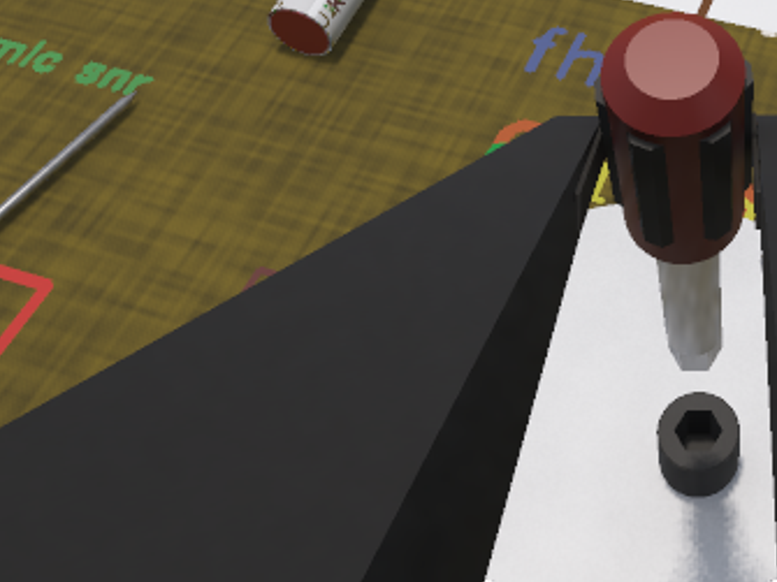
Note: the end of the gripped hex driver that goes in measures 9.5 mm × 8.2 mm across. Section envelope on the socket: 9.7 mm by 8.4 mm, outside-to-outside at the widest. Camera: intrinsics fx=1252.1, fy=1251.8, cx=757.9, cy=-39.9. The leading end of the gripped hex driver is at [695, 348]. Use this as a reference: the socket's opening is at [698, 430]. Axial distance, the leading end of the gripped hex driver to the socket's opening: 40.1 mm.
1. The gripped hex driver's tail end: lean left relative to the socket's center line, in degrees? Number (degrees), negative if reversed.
1

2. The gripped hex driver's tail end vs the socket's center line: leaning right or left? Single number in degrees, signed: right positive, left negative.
-1

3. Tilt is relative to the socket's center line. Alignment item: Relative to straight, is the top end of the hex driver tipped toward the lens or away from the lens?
The top end is tipped 9° toward the lens.

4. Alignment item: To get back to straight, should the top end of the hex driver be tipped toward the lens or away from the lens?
The top end should be tipped 9° away from the lens.

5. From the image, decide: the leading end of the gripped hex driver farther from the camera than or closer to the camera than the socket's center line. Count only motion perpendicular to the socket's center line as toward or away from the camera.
Closer

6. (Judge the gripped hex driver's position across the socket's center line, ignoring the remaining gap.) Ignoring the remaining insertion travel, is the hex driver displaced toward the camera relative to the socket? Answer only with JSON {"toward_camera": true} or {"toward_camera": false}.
{"toward_camera": true}
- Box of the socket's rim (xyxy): [675, 410, 721, 451]
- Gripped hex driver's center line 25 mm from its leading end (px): [691, 295]
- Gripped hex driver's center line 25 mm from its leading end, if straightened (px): [693, 271]
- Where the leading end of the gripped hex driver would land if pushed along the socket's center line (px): [698, 448]
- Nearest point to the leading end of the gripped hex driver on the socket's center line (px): [695, 328]
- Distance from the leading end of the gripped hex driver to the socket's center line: 3.7 mm
